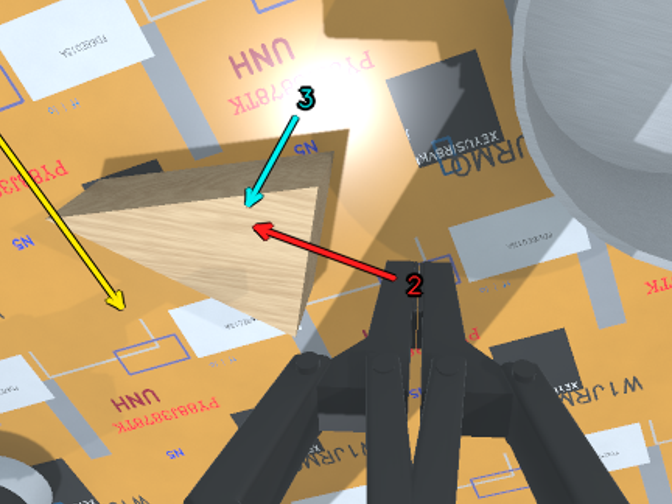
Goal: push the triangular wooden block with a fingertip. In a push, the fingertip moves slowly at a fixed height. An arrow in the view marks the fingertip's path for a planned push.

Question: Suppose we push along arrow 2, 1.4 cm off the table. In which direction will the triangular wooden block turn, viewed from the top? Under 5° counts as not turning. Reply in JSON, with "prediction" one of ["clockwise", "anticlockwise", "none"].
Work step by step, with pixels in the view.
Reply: The push goes from (393, 278) to (256, 227).
In the view, it goes mostly left.
The center of mass is at (236, 227). Projected to the push's height, it's at (240, 222).
The push's line passes through the center of mass.
Pushing left, through the center of mass, slides it with almost no turn.
Answer: {"prediction": "none"}
